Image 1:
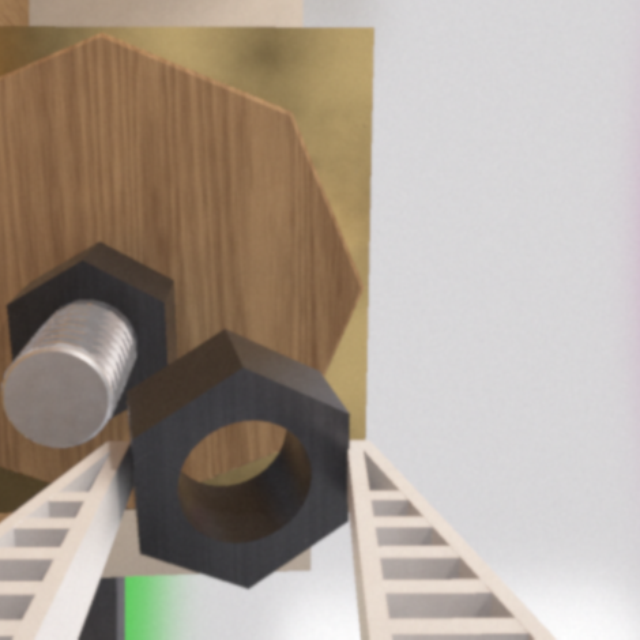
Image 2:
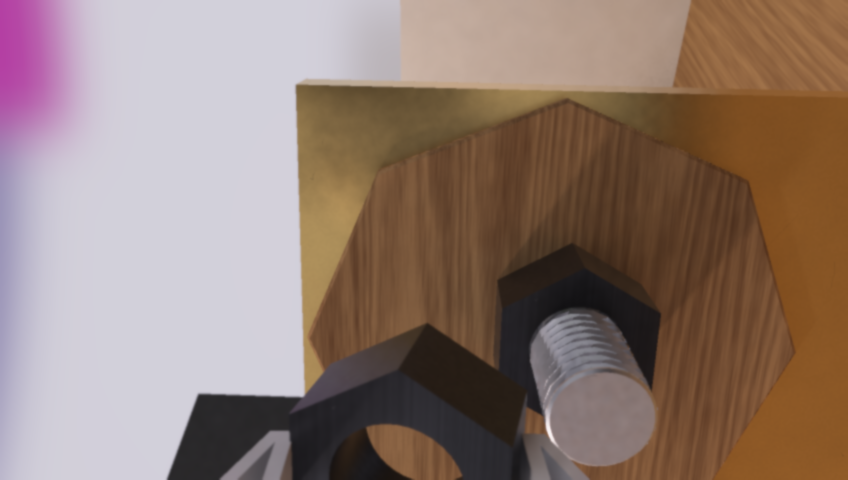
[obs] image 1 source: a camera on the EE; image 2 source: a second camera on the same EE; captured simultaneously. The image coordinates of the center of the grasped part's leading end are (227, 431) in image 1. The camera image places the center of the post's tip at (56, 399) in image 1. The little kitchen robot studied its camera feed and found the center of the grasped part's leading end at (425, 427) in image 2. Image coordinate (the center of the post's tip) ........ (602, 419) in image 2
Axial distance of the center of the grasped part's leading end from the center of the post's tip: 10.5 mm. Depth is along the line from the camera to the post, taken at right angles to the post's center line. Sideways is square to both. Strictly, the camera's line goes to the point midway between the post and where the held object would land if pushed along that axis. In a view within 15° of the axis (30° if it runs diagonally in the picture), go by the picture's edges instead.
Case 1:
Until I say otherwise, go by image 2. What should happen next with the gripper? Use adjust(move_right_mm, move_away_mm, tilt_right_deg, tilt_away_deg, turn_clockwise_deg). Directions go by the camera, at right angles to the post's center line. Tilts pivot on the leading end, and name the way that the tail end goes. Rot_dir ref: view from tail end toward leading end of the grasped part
adjust(35.2, 10.0, 12, 3, 0)
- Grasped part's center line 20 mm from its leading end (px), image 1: (245, 482)
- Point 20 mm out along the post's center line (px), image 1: (28, 444)
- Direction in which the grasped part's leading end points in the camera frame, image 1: [-0.26, -0.27, 0.93]
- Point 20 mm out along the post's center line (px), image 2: (622, 477)
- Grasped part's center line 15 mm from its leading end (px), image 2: (404, 470)
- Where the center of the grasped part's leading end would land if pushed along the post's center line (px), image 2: (426, 400)
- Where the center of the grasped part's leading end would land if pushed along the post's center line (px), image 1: (230, 409)
